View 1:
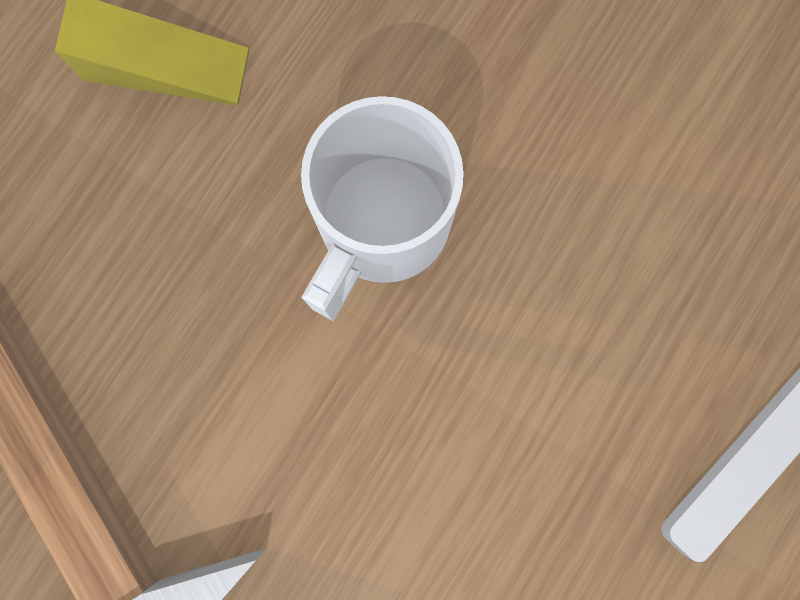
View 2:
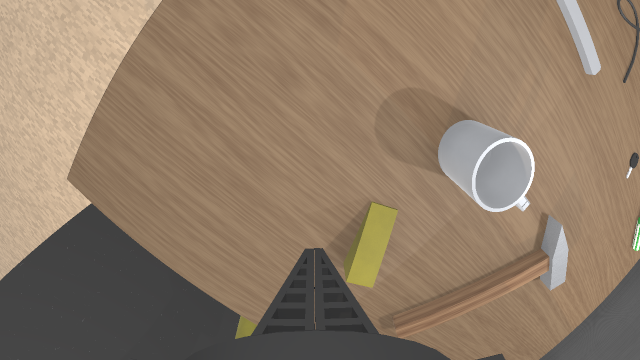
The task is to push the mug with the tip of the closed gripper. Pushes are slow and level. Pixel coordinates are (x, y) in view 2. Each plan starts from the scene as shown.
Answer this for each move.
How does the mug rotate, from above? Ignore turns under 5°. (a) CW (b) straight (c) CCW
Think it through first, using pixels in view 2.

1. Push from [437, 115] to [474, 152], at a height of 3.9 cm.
Center of mass: [484, 164]
The line of the push goes through the center of mass.
That leaves almost no lever to turn it.
Answer: b

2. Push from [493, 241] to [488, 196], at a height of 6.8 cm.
Center of mass: [484, 164]
Looking along the push, its line passes 1.7 cm left of the center of mass.
Pushing on the left turns it clockwise.
Answer: a
